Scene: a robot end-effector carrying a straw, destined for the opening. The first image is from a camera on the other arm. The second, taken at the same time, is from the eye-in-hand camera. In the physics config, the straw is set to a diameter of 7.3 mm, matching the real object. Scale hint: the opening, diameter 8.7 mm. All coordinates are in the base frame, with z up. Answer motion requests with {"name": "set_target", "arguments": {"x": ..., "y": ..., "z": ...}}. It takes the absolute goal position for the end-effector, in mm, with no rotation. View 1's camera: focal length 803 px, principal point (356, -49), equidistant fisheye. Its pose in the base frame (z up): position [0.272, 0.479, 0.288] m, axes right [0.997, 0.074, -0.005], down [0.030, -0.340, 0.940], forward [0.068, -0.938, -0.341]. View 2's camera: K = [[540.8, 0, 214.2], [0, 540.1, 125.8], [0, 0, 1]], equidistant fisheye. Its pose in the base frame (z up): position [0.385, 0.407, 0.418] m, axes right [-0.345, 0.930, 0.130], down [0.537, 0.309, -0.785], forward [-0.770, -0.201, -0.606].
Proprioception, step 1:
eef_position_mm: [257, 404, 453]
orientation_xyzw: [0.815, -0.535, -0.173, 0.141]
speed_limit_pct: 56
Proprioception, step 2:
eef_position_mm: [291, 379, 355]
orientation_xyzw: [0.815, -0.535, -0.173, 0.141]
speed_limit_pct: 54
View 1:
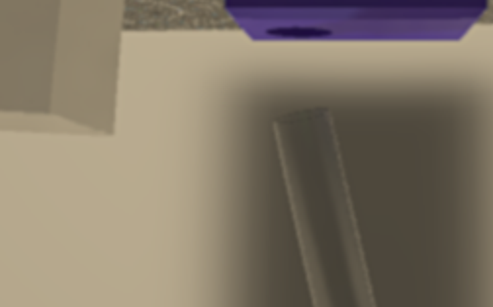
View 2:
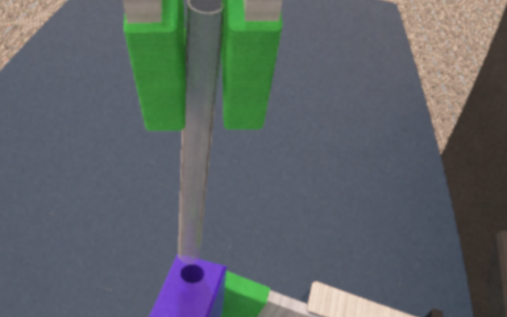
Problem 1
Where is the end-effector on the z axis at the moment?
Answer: 355

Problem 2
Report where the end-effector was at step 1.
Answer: [257, 404, 453]

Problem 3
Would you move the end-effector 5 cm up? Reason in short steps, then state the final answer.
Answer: Now at [291, 379, 355]
Move by [0, 0, 50]
x: 291 + 0 = 291
y: 379 + 0 = 379
z: 355 + 50 = 405
So: {"name": "set_target", "arguments": {"x": 291, "y": 379, "z": 405}}
